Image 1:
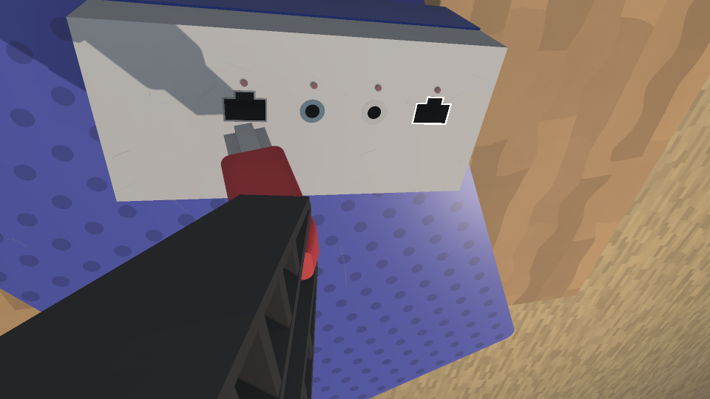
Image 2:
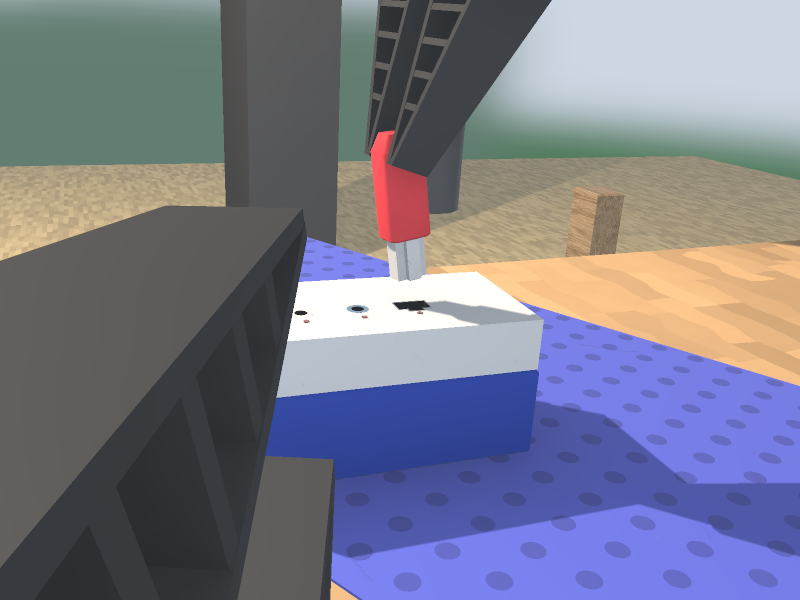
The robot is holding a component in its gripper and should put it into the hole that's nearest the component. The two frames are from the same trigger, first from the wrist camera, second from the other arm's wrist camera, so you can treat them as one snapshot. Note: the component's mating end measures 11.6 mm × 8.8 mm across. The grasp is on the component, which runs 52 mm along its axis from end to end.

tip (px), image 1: [246, 140]
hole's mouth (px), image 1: [245, 109]
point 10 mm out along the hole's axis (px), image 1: [245, 125]
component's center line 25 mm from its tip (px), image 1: [262, 191]
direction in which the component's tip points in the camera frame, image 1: [-0.35, -0.61, 0.71]
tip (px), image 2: [408, 275]
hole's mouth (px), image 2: [411, 305]
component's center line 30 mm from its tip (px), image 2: [401, 194]
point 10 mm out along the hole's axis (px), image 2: [413, 278]
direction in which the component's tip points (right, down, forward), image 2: [0.09, 0.93, 0.35]
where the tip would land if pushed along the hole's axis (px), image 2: [406, 300]
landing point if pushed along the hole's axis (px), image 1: [245, 125]

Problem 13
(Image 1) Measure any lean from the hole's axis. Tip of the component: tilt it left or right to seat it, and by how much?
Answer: Right by 8°

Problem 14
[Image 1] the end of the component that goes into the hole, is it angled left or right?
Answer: left

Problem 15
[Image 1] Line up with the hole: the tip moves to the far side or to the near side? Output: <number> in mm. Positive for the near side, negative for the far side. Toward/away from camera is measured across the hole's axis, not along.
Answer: 5.2

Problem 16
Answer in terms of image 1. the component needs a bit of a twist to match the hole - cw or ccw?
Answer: cw

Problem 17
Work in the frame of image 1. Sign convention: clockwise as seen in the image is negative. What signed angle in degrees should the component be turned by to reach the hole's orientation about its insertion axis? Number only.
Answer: -9
